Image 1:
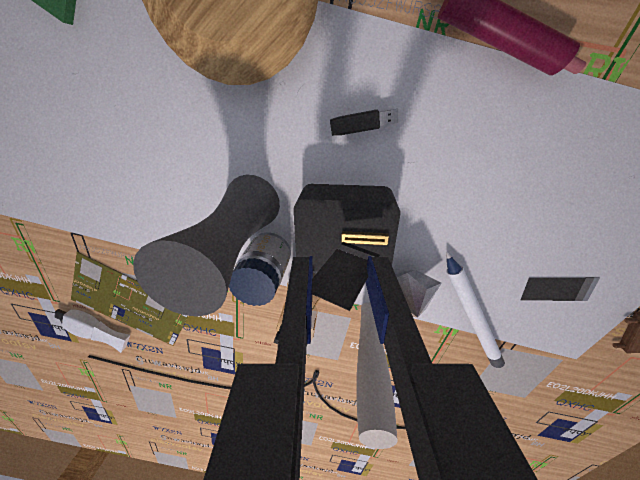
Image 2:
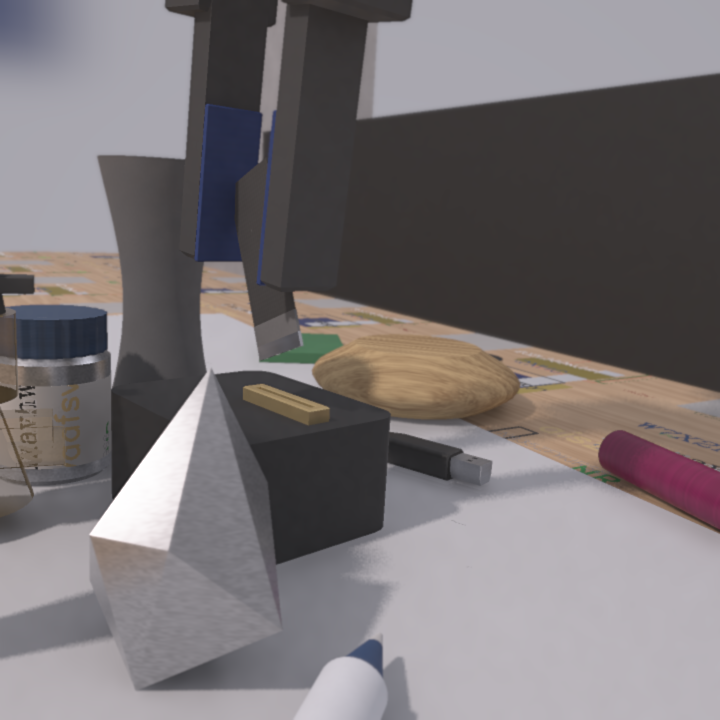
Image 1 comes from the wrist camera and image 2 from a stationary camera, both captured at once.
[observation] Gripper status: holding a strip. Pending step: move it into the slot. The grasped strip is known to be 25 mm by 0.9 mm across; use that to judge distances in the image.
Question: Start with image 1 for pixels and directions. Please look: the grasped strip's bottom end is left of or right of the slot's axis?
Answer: Left
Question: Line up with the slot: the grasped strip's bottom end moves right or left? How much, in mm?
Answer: Right, 3 mm
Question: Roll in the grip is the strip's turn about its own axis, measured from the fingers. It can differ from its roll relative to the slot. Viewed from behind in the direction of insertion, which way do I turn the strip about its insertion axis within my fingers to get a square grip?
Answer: Anticlockwise
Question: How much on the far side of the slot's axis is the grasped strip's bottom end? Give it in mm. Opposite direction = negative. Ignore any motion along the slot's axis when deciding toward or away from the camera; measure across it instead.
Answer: -1
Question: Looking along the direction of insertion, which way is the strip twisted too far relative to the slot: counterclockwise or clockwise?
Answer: clockwise
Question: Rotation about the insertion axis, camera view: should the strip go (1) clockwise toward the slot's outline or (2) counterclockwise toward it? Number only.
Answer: 2
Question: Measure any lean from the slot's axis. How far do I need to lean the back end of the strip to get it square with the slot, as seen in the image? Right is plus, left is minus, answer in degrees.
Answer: 20°
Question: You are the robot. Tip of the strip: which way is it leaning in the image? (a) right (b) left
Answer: a
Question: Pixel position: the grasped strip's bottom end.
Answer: (360, 248)
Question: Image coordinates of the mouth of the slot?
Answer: (364, 239)
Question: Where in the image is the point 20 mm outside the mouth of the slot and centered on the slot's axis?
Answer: (366, 255)
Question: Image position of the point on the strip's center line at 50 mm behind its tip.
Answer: (327, 297)
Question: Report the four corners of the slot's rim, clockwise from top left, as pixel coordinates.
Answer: (345, 237), (384, 239), (384, 242), (345, 240)
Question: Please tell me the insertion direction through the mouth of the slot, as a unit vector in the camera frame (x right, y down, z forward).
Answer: [0.11, -0.49, 0.86]
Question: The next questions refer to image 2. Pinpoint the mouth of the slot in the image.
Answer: (284, 396)
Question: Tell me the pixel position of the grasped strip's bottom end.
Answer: (280, 353)
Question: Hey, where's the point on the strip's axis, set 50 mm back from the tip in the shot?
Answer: (248, 180)
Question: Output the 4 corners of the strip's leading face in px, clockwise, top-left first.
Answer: (259, 360), (300, 346), (303, 345), (262, 360)
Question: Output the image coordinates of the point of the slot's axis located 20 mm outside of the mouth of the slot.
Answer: (287, 325)
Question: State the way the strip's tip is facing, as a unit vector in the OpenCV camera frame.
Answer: [0.19, 0.98, -0.06]
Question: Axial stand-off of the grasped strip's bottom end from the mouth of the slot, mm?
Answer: 12 mm
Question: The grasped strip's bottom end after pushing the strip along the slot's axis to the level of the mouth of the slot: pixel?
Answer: (279, 393)
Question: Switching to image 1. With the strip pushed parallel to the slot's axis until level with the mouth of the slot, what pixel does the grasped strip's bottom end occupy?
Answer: (360, 239)
